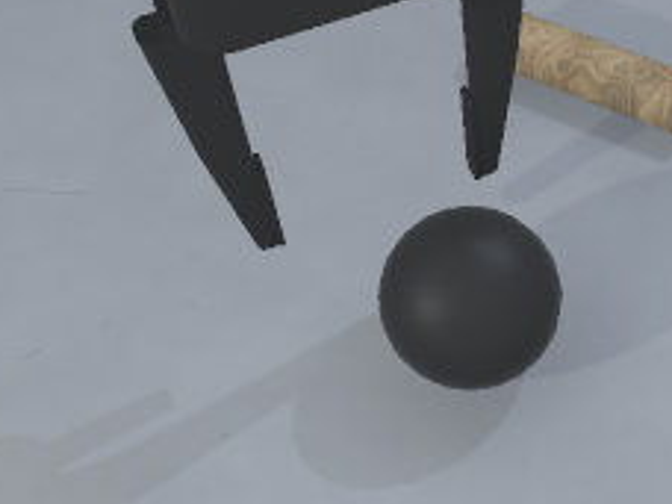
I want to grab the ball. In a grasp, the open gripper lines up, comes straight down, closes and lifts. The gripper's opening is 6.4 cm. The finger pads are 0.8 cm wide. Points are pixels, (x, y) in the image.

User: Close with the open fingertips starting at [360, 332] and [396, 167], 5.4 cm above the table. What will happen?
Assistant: The fingers miss it, and close on air.
